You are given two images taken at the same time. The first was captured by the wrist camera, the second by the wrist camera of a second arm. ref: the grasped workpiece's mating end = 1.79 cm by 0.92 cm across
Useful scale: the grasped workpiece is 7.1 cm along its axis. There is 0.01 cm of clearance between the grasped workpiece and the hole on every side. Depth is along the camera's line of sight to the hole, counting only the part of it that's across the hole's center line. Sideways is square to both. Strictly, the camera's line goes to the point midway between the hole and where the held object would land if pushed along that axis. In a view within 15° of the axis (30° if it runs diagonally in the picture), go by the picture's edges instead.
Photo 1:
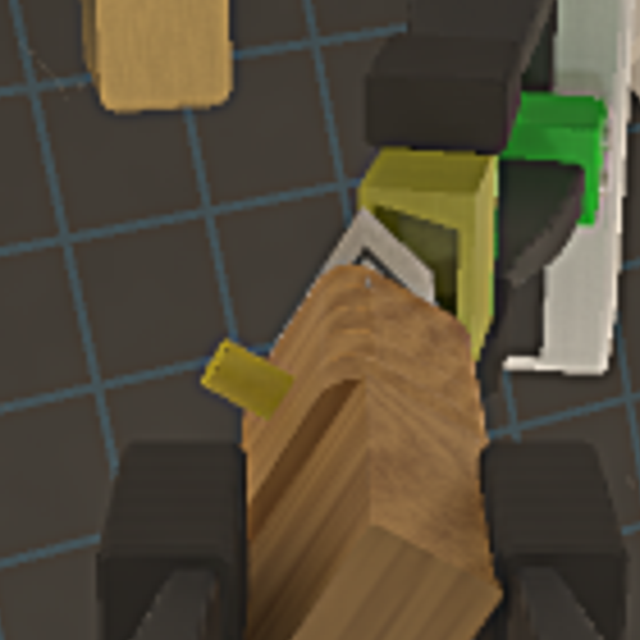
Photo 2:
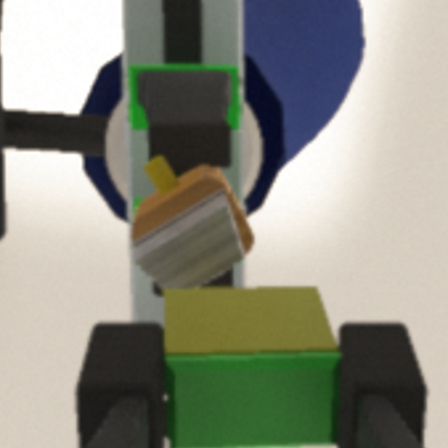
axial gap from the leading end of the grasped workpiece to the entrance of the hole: 22.6 mm
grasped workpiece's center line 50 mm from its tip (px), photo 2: (190, 212)
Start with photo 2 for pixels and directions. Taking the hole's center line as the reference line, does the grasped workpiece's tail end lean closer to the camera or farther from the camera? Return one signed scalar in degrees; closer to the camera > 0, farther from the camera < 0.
-11
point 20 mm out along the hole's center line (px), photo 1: (385, 348)
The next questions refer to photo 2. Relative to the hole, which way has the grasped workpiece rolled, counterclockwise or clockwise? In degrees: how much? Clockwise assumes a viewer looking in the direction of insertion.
clockwise, 31°
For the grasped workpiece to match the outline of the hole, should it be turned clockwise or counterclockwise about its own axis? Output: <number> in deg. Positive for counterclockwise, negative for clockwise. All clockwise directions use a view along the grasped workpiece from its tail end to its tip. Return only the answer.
31
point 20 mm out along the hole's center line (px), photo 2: (232, 277)
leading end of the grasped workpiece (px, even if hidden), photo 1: (355, 301)
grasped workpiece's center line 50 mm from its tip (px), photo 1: (362, 525)
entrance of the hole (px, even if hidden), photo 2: (240, 328)
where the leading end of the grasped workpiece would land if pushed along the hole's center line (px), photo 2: (201, 312)
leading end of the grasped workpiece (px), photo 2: (195, 256)
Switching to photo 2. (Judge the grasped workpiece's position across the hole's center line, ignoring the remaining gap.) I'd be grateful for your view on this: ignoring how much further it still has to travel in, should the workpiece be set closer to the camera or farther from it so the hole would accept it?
farther
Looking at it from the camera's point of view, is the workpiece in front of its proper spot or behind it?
front
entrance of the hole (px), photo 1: (415, 286)
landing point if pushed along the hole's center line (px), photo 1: (391, 235)
